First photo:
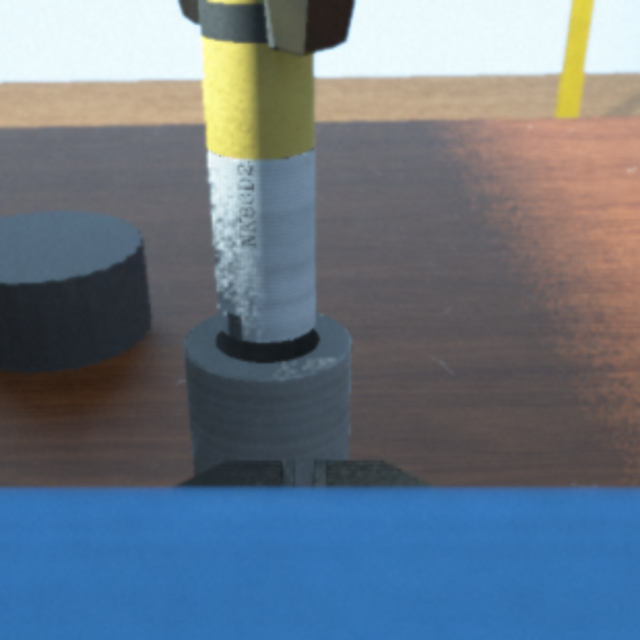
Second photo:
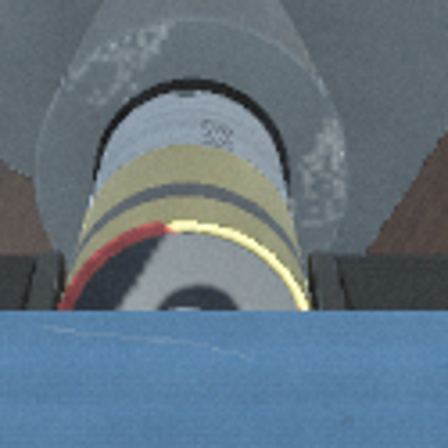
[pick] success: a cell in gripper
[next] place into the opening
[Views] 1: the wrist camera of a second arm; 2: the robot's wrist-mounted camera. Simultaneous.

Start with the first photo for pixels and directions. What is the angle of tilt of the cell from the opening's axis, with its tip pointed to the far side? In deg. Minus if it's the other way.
0
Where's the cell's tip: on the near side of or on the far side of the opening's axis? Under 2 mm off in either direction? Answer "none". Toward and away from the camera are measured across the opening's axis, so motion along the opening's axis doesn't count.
none
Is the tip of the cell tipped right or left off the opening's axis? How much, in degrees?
0 degrees
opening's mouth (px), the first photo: [267, 339]
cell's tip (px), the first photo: [267, 323]
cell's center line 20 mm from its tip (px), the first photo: [262, 188]
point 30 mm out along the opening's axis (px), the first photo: [261, 131]
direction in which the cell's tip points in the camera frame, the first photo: [0.01, 0.82, 0.57]
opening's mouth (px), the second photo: [191, 176]
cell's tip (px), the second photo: [190, 181]
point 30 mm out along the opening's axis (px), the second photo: [191, 259]
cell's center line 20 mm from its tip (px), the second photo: [189, 234]
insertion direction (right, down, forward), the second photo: [0.00, -0.25, 0.97]
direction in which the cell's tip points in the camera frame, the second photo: [0.01, -0.25, 0.97]
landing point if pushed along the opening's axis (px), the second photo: [190, 175]
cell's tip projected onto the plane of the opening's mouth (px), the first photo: [267, 338]
